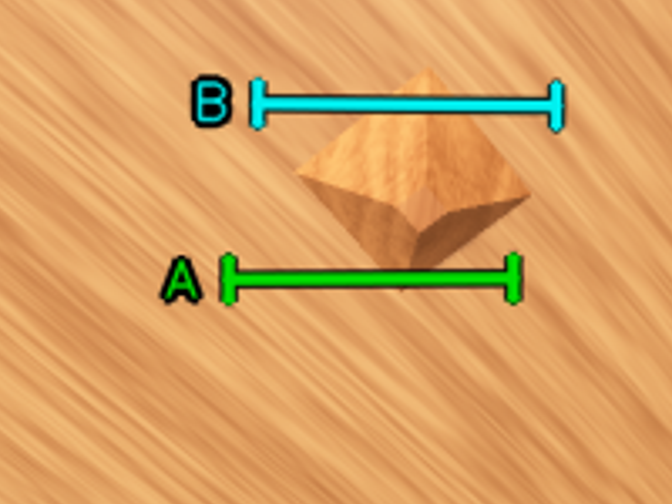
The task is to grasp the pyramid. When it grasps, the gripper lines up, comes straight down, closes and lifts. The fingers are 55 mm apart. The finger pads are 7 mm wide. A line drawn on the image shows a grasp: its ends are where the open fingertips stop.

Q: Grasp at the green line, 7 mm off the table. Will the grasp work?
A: No
